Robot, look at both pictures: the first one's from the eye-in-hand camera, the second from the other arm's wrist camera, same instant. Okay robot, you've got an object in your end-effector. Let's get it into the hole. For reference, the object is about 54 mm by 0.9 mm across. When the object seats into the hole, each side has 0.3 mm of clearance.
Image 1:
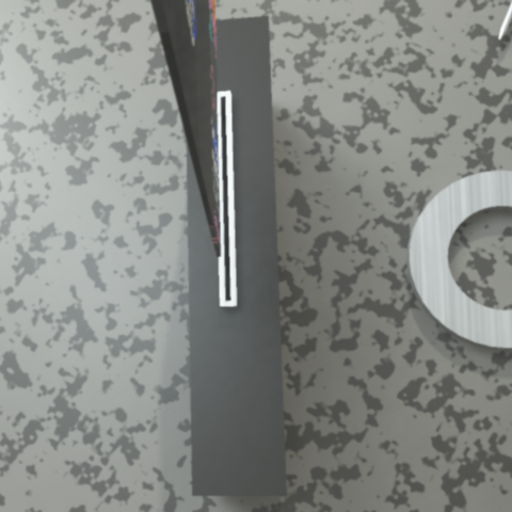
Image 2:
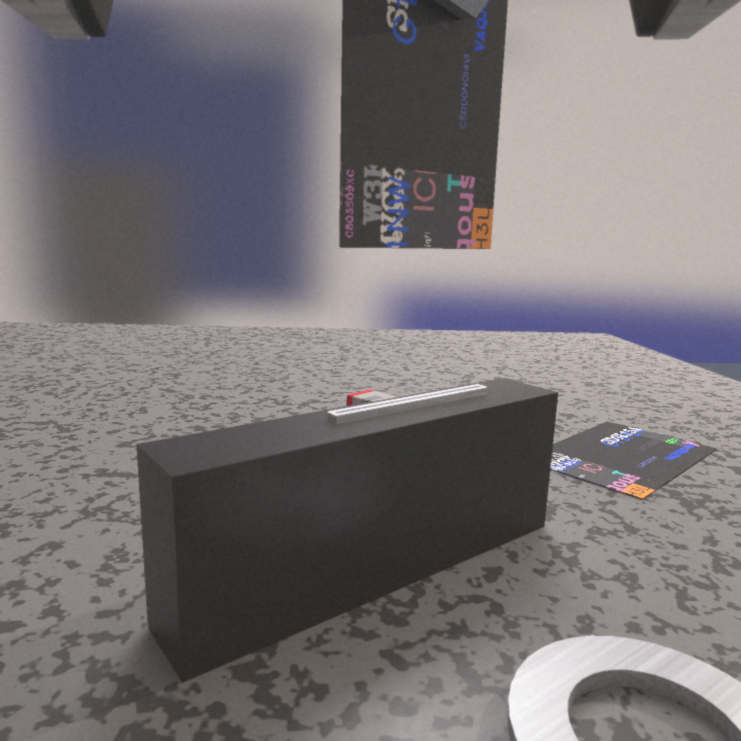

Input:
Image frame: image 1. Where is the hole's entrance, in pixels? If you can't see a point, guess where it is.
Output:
(225, 196)

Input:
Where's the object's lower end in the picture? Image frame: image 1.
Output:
(215, 123)

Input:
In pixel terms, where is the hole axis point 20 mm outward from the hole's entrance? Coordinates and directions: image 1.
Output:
(221, 166)

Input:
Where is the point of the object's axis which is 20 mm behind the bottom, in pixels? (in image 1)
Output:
(208, 71)

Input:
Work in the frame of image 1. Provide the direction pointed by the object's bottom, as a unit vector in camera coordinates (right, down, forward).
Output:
[0.13, 0.16, 0.98]

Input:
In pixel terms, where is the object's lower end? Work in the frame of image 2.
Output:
(422, 248)

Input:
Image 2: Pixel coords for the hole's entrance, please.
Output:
(414, 398)

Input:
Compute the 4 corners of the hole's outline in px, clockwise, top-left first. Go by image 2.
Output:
(336, 411), (476, 385), (479, 386), (340, 413)

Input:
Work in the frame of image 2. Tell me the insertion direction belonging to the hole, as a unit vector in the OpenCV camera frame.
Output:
[-0.03, 0.97, 0.23]

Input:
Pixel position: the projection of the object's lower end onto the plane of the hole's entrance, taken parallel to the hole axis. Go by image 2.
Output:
(415, 398)

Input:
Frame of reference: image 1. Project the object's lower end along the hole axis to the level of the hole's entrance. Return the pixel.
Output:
(226, 196)

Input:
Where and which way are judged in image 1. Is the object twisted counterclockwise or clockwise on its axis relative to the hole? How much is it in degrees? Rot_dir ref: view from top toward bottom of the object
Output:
0°

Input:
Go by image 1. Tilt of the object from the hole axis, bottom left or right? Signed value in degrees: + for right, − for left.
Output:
0

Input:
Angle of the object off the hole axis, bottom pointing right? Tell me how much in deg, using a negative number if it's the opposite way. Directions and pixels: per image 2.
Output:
0
